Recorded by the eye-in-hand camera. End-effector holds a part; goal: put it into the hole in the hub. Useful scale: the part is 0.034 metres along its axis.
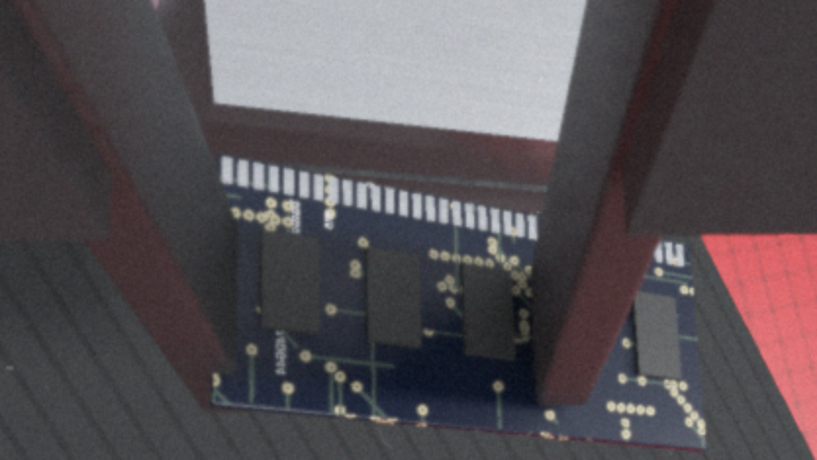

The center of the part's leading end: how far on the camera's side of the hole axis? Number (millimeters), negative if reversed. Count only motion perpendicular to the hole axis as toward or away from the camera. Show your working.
Leading end at (475, 205), hole at (460, 181)
Gap along the axis ≈ 10.2 mm
Pushed straight in, it lands at (468, 137)
Its miss has a component of 42.9 px closer to the camera
Scale that way ≈ 2.48 px/mm
Offset = 42.9 / 2.48 = 17.3 mm
Answer: 17.3

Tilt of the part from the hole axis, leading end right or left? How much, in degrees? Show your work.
Leading end at (475, 205)
30 mm back along its center line: (483, 405)
If it were straight, that would be at (497, 411)
The difference has a component of 14.1 px left
At about 7.15 px/mm, that's 14.1 / 7.15 = 2.0 mm
Its rear end leans asin(2.0 / 30) = 4° that way, so its leading end points right
Answer: right, 4°

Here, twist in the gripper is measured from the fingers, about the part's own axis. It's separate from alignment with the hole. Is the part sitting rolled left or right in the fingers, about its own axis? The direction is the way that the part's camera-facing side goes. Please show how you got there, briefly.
Across its leading end, its midline runs from (227, 158) to (678, 244)
Square in the fingers, that would run from (226, 207) to (715, 204)
So it's rolled about 22° right
Answer: right

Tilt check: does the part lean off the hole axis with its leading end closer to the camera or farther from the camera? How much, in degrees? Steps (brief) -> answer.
If it were straight, the part would be seen about 71° from end-on
It's seen about 62° from end-on
Its rear end leans 71 - 62 = 9° closer to the camera, so its leading end points farther from the camera
Answer: farther, 9°

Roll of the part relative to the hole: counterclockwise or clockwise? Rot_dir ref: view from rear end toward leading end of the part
counterclockwise
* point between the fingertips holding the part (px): (396, 338)
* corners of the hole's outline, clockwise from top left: (237, 158), (648, 194), (640, 199), (233, 165)
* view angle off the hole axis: 70°
